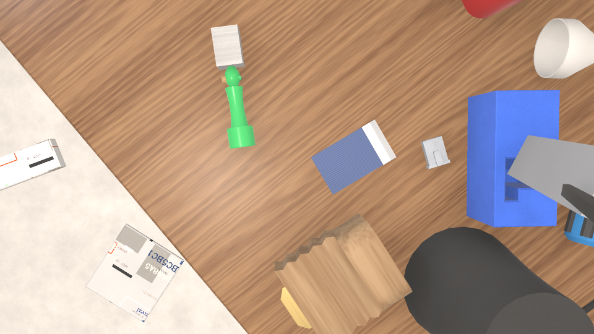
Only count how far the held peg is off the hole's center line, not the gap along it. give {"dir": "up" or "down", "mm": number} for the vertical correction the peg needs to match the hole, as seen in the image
{"dir": "down", "mm": 9.8}

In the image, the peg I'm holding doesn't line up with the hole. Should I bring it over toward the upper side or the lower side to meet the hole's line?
lower

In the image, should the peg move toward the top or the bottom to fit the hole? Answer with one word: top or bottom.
bottom

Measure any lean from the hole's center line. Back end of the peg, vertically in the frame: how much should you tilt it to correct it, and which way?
5°, up

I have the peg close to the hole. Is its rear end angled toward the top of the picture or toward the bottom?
Bottom

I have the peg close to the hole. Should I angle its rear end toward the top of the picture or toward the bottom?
Top

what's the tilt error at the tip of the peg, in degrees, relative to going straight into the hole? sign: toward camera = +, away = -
-15°

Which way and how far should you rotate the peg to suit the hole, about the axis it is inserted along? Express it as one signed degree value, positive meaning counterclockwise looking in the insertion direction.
+24°

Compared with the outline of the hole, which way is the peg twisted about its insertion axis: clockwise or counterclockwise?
It's twisted clockwise.
